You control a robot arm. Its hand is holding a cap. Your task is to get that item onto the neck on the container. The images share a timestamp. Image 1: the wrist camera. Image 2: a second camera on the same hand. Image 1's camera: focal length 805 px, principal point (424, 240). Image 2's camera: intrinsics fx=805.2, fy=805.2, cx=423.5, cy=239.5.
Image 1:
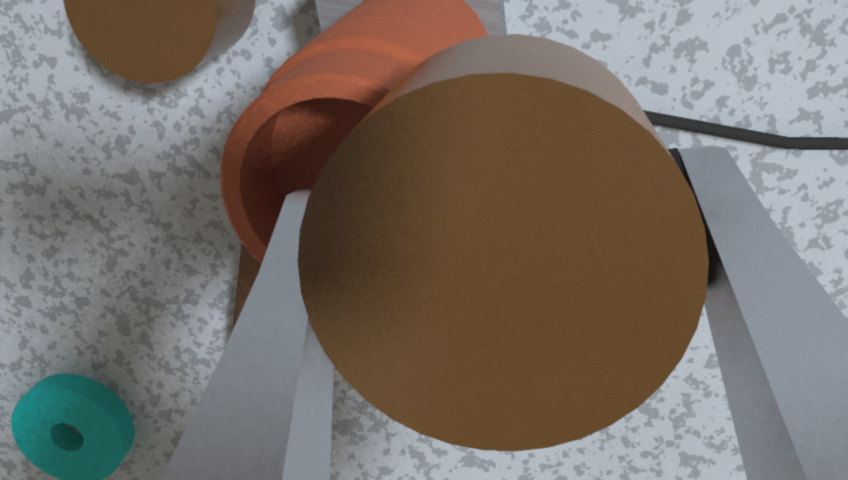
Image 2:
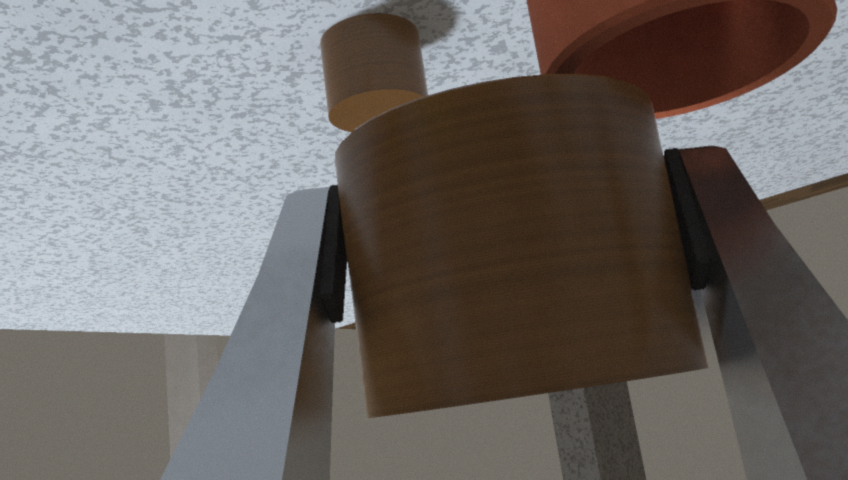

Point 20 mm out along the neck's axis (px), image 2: (725, 230)
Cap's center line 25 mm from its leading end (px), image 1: (498, 259)
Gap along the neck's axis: 4.5 mm
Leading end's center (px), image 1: (506, 185)
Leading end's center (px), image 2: (491, 138)
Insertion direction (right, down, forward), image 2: [-0.13, -0.96, 0.26]
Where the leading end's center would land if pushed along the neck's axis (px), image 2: (485, 103)
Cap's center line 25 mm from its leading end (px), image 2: (527, 351)
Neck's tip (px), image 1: (335, 194)
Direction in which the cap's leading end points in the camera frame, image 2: [-0.14, -0.97, 0.20]
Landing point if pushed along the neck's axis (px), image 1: (507, 173)
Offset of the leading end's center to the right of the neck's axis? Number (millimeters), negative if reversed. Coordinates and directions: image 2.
-23.1
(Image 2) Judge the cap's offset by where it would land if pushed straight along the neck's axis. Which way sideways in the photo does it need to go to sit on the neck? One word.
right
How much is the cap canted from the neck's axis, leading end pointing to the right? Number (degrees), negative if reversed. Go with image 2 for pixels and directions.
1
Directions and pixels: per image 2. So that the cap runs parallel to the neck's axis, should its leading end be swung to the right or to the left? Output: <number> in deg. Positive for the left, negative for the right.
1
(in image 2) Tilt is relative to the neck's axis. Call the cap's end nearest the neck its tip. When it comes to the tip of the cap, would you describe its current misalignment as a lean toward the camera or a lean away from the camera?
Toward
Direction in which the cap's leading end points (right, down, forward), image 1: [0.13, -0.35, 0.93]
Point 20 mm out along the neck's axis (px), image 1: (297, 258)
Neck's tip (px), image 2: (684, 64)
